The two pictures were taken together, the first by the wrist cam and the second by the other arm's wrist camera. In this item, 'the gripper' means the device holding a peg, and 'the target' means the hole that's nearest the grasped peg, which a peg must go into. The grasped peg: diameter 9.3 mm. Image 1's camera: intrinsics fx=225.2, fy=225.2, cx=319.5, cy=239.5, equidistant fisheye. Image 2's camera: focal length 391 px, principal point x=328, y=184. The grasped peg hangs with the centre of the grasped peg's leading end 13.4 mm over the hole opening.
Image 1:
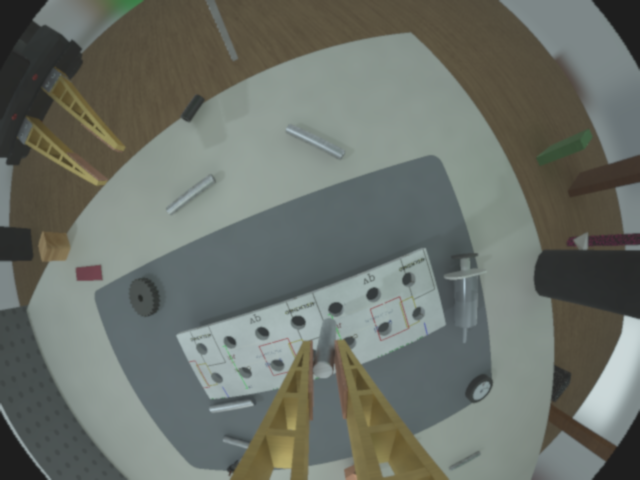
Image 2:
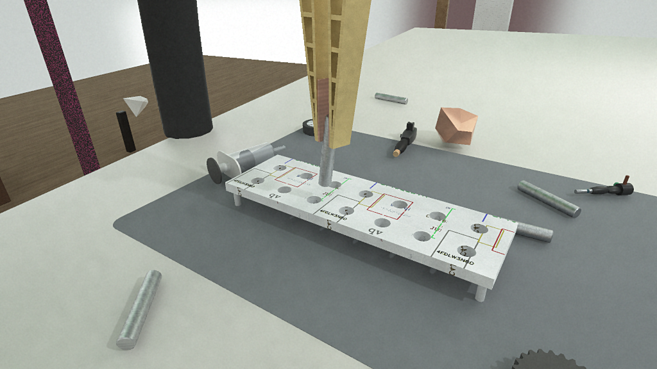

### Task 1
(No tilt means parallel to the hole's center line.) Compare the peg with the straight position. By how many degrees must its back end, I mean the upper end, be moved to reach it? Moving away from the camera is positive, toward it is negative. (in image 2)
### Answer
+3°
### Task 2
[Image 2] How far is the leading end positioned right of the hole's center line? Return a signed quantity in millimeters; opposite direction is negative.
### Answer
8.0
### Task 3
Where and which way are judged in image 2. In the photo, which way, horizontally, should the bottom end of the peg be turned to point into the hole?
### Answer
Right
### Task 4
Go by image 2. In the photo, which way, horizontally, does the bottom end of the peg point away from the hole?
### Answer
Left
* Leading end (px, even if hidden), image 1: x=329, y=324
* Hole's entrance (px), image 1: x=336, y=309
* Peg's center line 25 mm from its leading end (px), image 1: x=326, y=342
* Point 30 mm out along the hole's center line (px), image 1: x=340, y=323
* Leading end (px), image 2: x=324, y=184
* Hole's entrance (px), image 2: x=314, y=199
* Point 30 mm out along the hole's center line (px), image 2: x=312, y=162
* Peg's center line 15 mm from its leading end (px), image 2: x=326, y=165
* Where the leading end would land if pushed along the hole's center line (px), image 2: x=324, y=200
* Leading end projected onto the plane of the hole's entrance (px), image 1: x=328, y=317
